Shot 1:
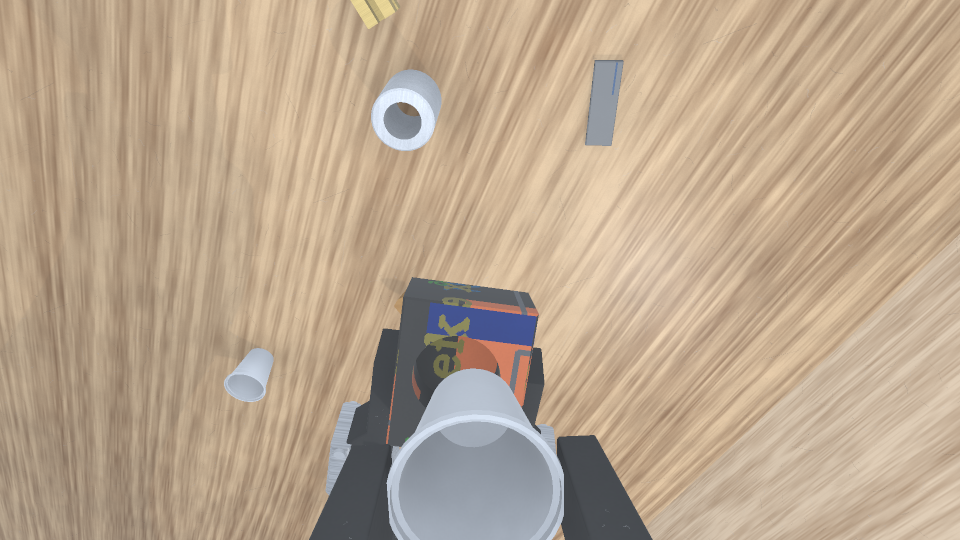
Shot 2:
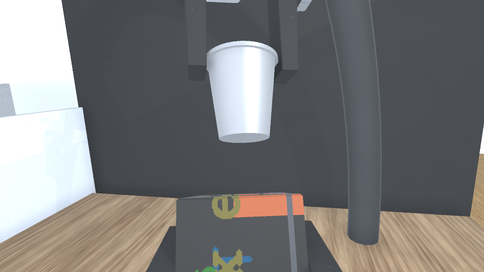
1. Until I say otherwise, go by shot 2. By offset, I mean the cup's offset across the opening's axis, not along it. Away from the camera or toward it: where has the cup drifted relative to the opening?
Away from it
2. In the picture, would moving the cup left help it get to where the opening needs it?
Yes
